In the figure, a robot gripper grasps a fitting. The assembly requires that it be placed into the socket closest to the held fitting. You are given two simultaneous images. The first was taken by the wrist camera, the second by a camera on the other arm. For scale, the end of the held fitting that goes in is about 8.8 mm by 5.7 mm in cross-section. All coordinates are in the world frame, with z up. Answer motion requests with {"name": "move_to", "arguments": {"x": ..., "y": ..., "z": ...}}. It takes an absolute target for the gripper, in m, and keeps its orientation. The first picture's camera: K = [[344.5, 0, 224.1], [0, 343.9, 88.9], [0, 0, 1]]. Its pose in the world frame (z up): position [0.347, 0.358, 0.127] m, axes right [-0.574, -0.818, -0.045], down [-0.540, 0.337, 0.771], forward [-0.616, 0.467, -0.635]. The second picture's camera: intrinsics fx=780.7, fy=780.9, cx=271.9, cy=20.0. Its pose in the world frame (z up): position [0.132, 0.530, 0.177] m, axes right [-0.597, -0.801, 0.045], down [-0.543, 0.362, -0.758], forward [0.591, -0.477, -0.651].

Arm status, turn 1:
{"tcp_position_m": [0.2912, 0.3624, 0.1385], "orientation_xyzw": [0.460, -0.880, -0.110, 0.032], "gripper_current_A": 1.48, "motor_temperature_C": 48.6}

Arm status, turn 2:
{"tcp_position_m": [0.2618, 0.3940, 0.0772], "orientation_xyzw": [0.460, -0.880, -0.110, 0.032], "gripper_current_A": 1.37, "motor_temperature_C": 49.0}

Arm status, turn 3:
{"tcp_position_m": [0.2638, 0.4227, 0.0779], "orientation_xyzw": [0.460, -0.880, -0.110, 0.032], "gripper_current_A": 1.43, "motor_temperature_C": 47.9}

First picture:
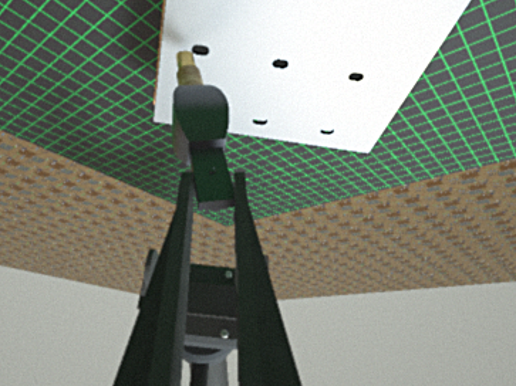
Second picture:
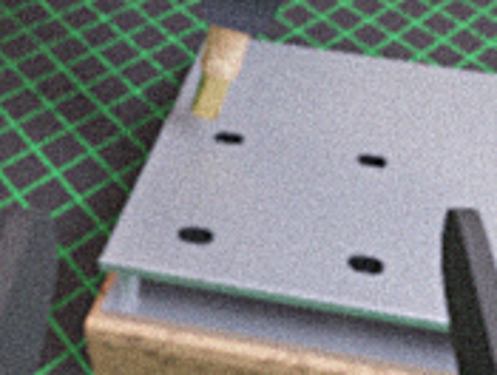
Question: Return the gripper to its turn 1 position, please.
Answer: {"name": "move_to", "arguments": {"x": 0.2912, "y": 0.3624, "z": 0.1385}}
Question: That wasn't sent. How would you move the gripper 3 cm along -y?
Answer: {"name": "move_to", "arguments": {"x": 0.2638, "y": 0.3927, "z": 0.0779}}
